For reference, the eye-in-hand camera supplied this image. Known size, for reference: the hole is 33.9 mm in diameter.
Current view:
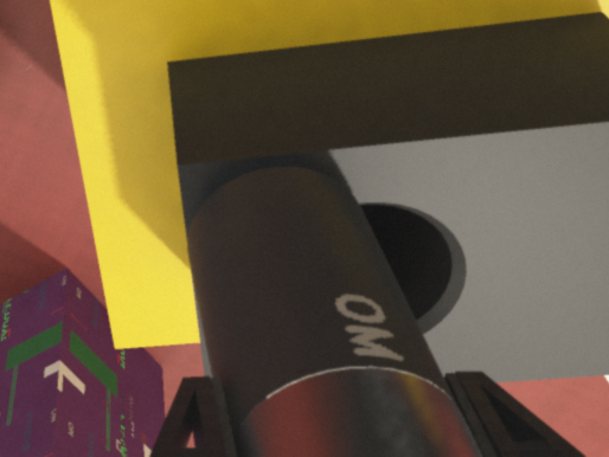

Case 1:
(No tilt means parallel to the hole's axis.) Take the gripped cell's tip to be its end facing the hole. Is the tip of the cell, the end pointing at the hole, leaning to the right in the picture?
No
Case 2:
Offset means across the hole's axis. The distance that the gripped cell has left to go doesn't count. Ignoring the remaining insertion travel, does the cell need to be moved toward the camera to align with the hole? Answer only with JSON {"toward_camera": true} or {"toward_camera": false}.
{"toward_camera": false}
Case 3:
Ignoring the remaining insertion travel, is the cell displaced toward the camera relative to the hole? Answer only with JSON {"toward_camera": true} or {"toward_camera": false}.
{"toward_camera": true}
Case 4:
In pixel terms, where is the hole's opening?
(365, 280)
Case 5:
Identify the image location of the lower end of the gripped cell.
(275, 238)
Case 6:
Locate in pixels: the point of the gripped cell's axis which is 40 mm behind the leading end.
(334, 416)
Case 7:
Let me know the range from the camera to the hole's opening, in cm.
19.3 cm
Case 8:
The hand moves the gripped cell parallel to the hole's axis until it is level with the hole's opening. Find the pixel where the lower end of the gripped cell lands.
(272, 225)
